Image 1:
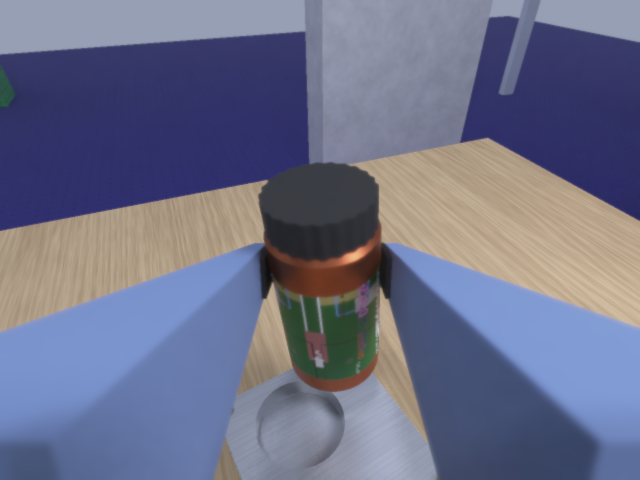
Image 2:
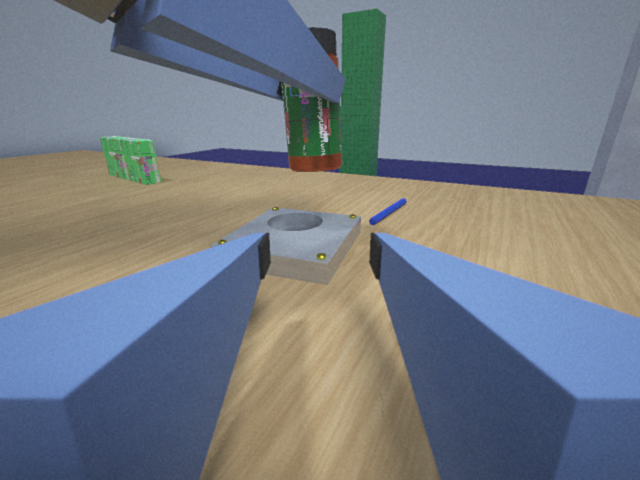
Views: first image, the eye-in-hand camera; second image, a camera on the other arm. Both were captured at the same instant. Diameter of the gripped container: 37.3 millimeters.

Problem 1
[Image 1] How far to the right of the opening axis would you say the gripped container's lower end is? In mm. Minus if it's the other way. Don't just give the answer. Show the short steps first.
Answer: Lower end at [334, 354], opening at [300, 421]
Gap along the axis ≈ 41.4 mm
Pushed straight in, it lands at [333, 404]
Its miss has a component of 33.5 px to the right
Scale that way ≈ 2.05 px/mm
Offset = 33.5 / 2.05 = 16.3 mm
Answer: +16.3
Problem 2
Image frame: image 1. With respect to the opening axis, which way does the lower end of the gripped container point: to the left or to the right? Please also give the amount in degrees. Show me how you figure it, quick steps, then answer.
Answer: Lower end at [334, 354]
50 mm back along its center line: [325, 268]
If it were straight, that would be at [336, 266]
The difference has a component of 10.6 px to the left
At about 2.9 px/mm, that's 10.6 / 2.9 = 3.7 mm
Its rear end leans asin(3.7 / 50) = 4° that way, so its lower end points to the right
Answer: 4° right
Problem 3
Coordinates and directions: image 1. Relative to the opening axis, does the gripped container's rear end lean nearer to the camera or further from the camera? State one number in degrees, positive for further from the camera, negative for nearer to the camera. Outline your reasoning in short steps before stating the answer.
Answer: Lower end at [334, 354]
50 mm back along its center line: [325, 268]
If it were straight, that would be at [336, 266]
The difference has a component of 0.7 px nearer to the camera
At about 1.94 px/mm, that's 0.7 / 1.94 = 0.4 mm
Its rear end leans asin(0.4 / 50) = 0° that way
Answer: 0
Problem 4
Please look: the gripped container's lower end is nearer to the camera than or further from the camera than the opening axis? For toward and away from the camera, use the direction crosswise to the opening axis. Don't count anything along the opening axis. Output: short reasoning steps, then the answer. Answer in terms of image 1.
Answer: Image 1: lower end at [334, 354], opening at [300, 421]
Image 2: lower end at [316, 168], opening at [295, 221]
Let g be the gap along the axis, d the offset away from image 1's camera, and s the offset to the right in image 1
s ≈ 16.4 mm
In image 1 it looks 24.3 mm out along the axis: 0.45 g + 0.89 d - 0.08 s = 24.3
In image 2 it looks 36.4 mm out along the axis: 0.94 g + 0.2 d - 0.26 s = 36.4
Solving: g = 41.6 mm, d = 7.7 mm
Answer: further
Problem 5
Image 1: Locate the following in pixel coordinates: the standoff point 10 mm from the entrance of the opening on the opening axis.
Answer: [299, 410]
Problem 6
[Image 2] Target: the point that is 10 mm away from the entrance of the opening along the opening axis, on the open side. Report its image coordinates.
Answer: [294, 208]
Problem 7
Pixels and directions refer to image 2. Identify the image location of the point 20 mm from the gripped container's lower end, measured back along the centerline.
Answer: [314, 138]
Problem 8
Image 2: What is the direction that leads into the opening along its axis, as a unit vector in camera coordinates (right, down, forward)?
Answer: [0.01, 0.92, 0.38]
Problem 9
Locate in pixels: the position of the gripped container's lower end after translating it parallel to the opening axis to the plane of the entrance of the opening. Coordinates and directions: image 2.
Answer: [316, 224]
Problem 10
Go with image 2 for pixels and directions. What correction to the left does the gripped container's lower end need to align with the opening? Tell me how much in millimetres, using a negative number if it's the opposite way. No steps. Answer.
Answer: +16.3
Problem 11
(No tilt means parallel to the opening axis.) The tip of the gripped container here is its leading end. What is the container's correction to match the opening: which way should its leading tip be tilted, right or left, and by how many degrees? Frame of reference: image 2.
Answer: Left, 3 degrees
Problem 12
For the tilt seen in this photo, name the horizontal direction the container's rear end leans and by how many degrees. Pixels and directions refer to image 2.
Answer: Left, 3°
